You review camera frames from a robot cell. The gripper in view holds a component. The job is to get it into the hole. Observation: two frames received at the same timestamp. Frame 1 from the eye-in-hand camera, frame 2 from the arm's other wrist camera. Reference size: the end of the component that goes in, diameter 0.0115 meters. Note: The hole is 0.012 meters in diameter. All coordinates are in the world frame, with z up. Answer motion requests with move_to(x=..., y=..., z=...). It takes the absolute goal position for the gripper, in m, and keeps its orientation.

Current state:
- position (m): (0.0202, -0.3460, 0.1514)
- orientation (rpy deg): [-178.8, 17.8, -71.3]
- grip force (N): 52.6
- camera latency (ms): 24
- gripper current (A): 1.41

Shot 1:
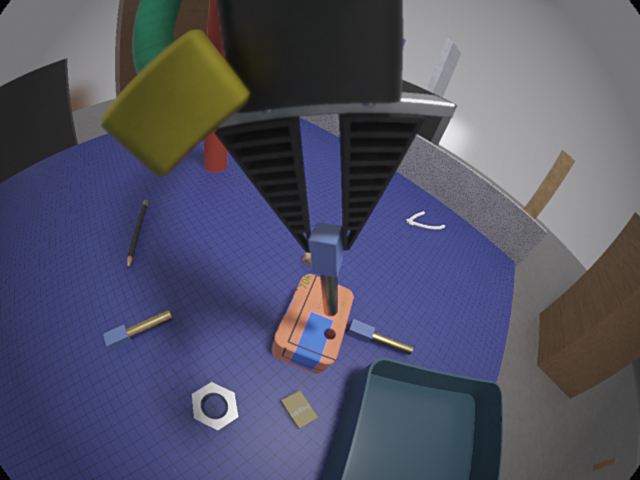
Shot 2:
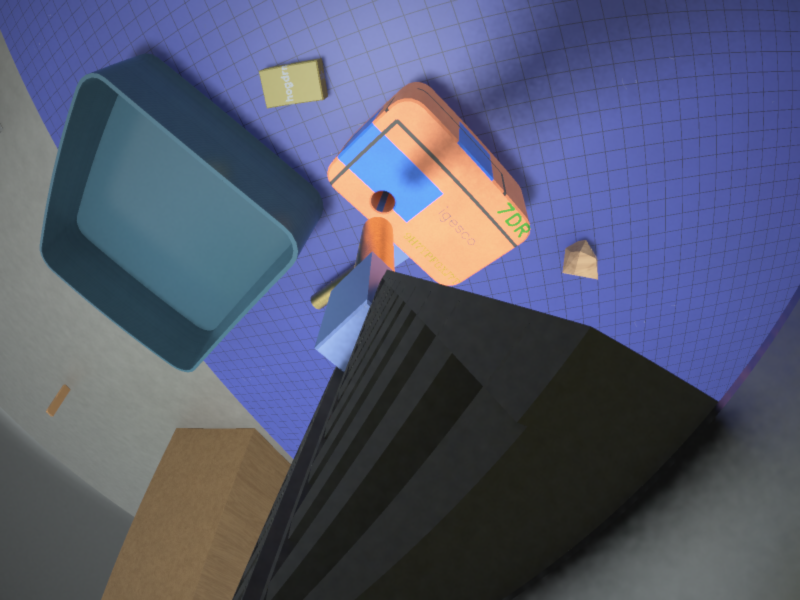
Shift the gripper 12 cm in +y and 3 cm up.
move_to(x=0.0202, y=-0.2260, z=0.1814)
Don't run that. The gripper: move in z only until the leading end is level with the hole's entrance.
move_to(x=0.0202, y=-0.3460, z=0.1062)
